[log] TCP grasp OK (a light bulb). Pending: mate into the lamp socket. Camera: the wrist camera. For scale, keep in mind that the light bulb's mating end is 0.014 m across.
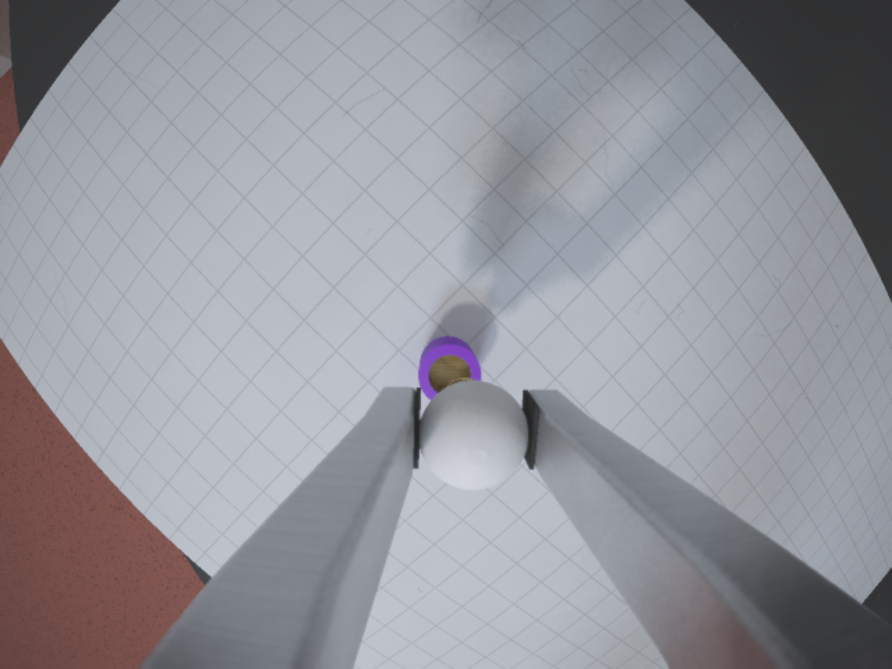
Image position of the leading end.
(464, 398)

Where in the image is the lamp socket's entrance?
(449, 376)

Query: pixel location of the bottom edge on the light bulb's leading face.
(464, 419)

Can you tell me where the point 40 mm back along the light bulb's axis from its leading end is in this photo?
(476, 450)

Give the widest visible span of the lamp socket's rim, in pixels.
43 px

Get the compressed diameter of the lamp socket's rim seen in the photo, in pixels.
42 px

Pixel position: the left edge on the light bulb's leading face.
(442, 398)

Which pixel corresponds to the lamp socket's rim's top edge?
(450, 354)

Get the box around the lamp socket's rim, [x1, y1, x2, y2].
[428, 354, 471, 396]

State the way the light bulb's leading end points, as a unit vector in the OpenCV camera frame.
[-0.03, -0.17, 0.99]

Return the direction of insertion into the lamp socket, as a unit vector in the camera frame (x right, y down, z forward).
[-0.03, -0.13, 0.99]

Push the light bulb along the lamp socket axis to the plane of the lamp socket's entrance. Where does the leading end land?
(460, 379)

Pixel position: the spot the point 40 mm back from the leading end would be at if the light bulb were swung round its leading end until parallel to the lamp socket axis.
(477, 444)

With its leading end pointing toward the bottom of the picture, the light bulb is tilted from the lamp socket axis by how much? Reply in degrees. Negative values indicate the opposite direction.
-2.1

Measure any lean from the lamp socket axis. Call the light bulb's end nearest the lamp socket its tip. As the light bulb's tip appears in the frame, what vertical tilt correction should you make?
Tip tilted down

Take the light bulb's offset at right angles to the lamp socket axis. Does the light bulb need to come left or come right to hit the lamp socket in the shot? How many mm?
Left, 3.6 mm

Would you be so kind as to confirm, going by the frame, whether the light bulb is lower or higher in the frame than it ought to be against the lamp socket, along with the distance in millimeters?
Lower, 1.4 mm
